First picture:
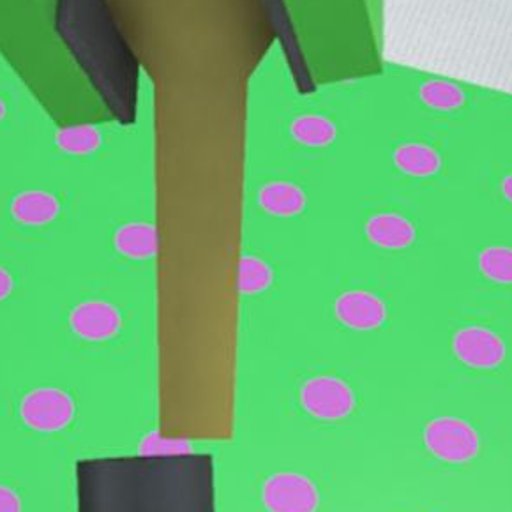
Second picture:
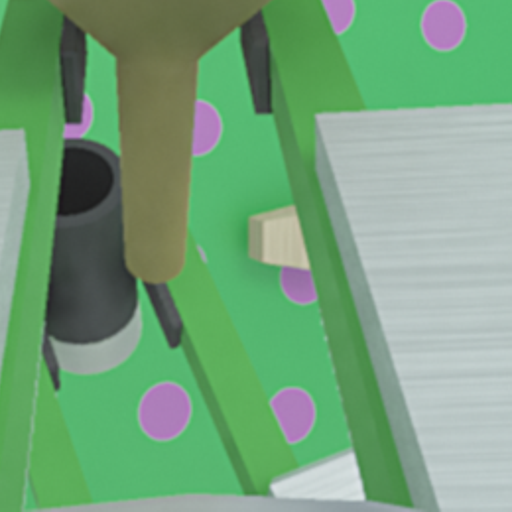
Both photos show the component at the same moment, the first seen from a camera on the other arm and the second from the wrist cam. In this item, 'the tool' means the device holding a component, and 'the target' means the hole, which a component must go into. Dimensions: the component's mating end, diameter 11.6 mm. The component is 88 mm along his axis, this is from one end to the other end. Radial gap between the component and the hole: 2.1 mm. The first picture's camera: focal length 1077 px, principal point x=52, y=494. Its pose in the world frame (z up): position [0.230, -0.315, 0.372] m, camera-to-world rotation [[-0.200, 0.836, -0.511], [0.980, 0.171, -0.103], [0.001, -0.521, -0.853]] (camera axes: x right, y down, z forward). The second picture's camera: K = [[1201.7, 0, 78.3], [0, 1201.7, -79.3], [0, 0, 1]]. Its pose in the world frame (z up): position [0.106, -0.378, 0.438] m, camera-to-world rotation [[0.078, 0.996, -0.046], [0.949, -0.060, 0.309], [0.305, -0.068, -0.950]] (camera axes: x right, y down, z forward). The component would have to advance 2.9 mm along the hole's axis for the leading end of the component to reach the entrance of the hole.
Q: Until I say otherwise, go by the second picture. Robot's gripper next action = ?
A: Tilt the component's tail end 3 degrees left, pivoting on its tip. Move the component 12.7 mm left and 20.8 mm away from the camera. Then push it straight in.

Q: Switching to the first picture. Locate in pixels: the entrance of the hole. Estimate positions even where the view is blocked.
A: x=143, y=457

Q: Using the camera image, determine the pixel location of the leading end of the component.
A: x=195, y=438

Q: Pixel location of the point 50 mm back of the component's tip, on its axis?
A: x=201, y=28

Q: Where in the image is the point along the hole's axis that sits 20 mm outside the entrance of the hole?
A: x=137, y=322

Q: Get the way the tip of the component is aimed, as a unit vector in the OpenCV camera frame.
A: [0.00, 1.00, 0.09]

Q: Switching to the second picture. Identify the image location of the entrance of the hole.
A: x=68, y=180

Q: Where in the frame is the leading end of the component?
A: x=155, y=258

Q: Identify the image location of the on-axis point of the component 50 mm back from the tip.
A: x=157, y=11

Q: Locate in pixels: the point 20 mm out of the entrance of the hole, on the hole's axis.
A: x=57, y=95

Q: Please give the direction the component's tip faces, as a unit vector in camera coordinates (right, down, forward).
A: [0.03, 0.81, 0.58]

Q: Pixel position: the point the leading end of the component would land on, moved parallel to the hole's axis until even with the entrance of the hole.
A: x=156, y=270

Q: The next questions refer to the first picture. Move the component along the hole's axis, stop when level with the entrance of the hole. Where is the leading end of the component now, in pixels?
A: x=196, y=461
